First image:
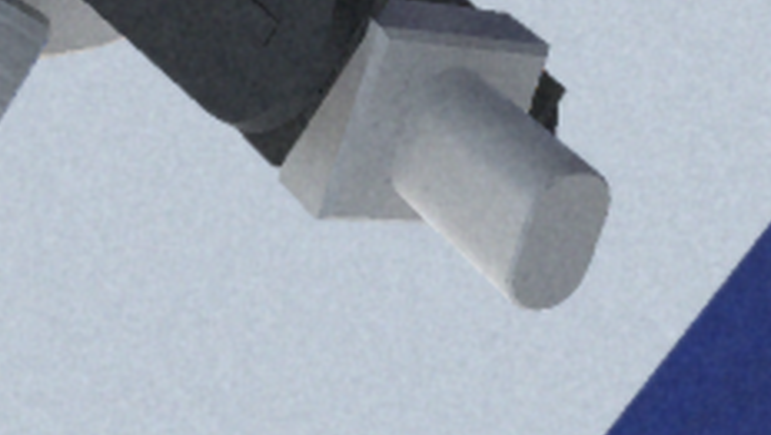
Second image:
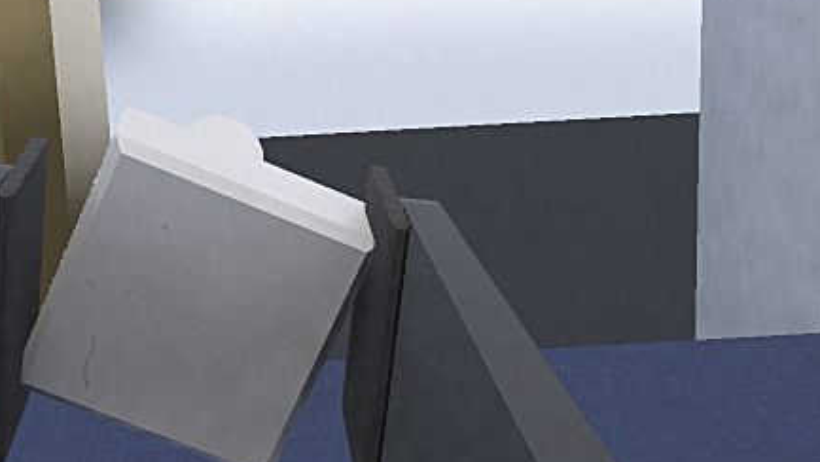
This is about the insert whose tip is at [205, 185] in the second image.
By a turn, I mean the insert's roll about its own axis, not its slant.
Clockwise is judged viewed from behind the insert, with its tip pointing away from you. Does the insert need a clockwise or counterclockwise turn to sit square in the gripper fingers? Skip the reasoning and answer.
counterclockwise
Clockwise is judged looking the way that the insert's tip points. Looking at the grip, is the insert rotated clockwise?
yes
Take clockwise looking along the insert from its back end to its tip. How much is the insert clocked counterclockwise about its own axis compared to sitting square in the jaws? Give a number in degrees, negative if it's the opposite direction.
-18
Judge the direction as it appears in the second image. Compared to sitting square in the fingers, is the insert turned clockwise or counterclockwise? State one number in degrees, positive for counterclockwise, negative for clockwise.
-18
